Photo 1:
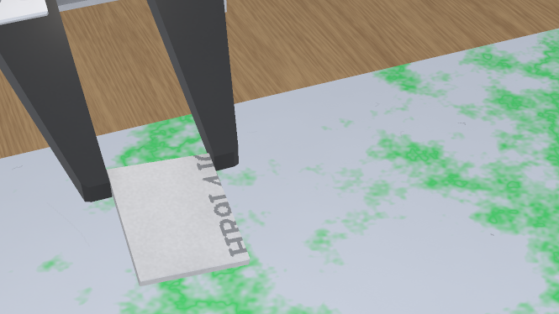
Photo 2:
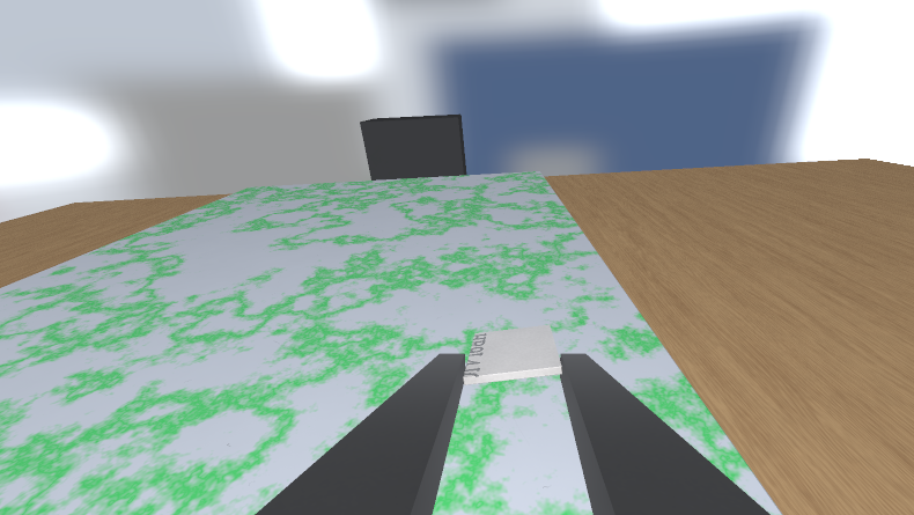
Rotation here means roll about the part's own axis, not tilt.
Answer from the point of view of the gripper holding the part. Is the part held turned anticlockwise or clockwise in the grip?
anticlockwise

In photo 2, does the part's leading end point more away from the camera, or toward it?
away
